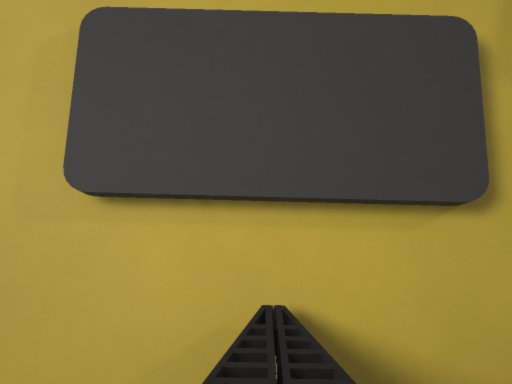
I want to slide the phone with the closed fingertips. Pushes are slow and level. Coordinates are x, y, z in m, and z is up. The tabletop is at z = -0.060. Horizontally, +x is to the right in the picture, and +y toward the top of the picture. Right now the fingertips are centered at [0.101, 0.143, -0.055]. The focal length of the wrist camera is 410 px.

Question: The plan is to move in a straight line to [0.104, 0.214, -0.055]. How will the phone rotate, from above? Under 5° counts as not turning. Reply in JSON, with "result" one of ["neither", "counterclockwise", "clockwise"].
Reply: {"result": "neither"}

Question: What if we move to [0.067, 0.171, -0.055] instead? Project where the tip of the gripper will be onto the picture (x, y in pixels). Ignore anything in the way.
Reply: [184, 238]
